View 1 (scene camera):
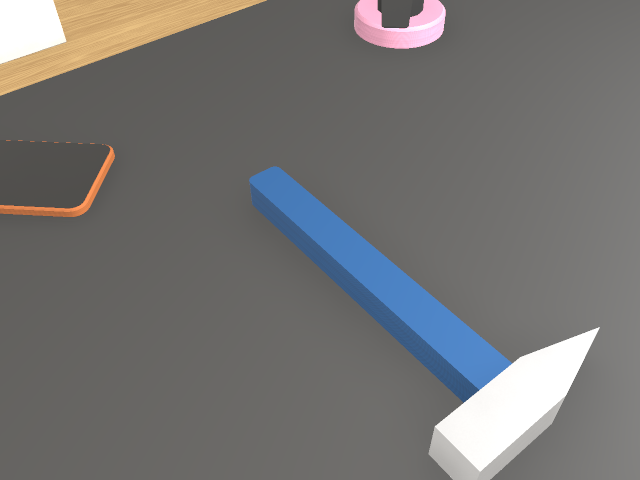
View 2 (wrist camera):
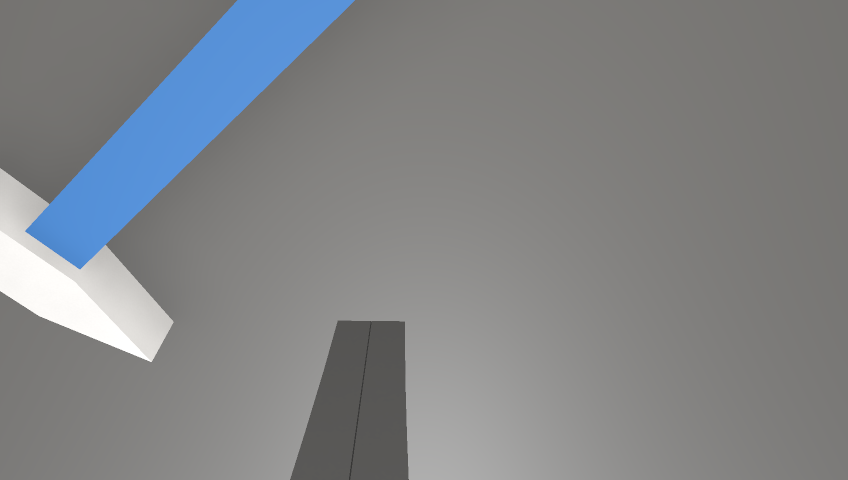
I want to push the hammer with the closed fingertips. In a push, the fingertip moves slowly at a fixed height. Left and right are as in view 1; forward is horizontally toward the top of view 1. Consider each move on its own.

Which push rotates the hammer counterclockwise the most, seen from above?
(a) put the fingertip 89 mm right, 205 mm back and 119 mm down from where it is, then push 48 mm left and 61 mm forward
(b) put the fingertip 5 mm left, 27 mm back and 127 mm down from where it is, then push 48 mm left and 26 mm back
(b)
